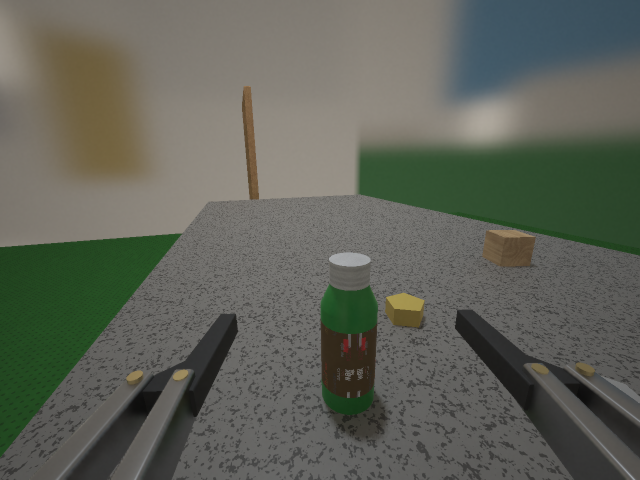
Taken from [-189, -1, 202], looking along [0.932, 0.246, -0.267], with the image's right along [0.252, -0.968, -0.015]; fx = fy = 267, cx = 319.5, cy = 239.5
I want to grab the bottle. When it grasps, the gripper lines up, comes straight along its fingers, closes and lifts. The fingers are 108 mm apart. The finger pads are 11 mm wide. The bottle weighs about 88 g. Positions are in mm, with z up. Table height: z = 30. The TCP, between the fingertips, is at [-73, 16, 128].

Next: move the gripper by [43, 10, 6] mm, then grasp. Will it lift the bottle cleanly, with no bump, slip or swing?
No

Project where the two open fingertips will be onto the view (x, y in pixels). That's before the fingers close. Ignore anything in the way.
[258, 275] and [425, 273]

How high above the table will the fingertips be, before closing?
104 mm

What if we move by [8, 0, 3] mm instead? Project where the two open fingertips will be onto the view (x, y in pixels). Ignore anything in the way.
[245, 309] and [453, 305]

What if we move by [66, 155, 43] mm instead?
[106, 207] and [238, 205]

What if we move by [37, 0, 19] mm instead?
[266, 261] and [446, 258]

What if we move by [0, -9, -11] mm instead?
[255, 345] and [472, 342]

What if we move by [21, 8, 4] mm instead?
[243, 295] and [432, 291]

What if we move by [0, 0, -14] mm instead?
[239, 348] and [452, 344]

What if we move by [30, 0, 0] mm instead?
[263, 296] and [444, 293]
